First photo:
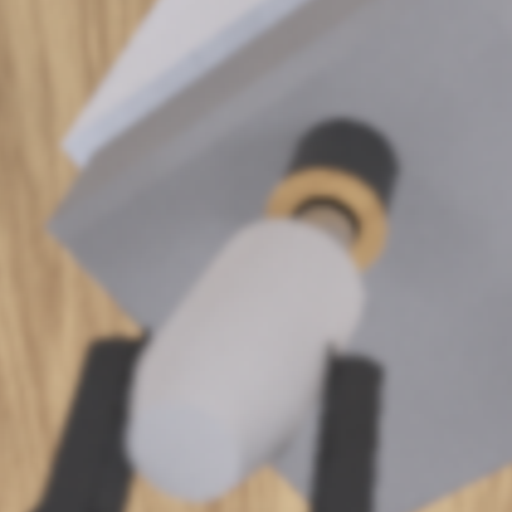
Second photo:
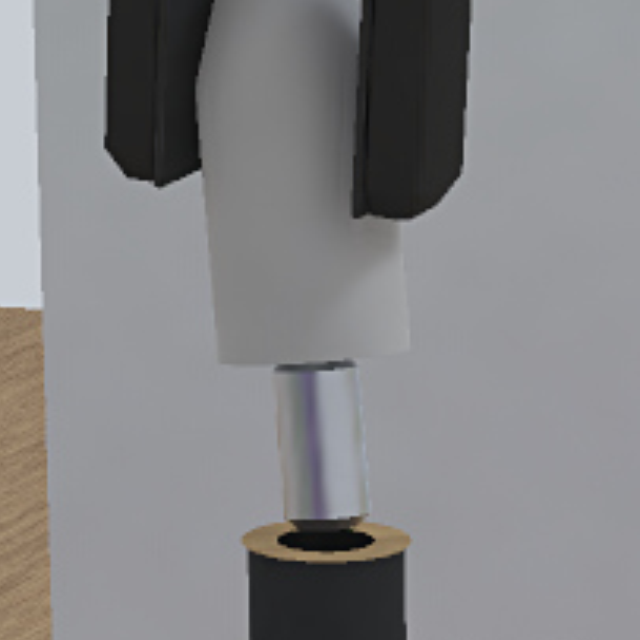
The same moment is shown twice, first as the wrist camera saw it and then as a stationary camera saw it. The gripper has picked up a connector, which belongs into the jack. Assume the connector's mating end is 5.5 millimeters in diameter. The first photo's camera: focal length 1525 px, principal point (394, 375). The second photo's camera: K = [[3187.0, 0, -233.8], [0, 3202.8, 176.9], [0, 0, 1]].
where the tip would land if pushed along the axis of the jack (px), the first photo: (328, 226)
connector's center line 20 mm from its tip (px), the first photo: (255, 341)
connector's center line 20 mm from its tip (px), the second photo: (301, 214)
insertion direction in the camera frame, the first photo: [0.13, -0.58, 0.80]
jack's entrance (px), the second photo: (325, 540)
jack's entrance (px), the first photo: (325, 225)
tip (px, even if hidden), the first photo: (326, 232)
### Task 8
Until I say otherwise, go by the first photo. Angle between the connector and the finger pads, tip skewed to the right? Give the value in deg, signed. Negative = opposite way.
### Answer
12
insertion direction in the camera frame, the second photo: [0.04, 0.99, 0.14]
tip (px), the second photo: (328, 526)
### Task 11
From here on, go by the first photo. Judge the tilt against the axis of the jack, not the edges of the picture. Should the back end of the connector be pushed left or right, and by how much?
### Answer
Right, 7°
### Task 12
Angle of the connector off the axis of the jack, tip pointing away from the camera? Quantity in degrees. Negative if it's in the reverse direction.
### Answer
3
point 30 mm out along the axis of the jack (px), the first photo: (254, 436)
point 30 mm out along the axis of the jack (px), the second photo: (317, 73)
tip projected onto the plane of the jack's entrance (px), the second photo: (328, 541)
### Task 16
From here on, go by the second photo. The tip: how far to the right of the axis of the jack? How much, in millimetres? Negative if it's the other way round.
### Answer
0
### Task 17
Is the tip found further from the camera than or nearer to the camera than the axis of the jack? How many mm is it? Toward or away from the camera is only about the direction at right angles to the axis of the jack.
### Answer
0 mm
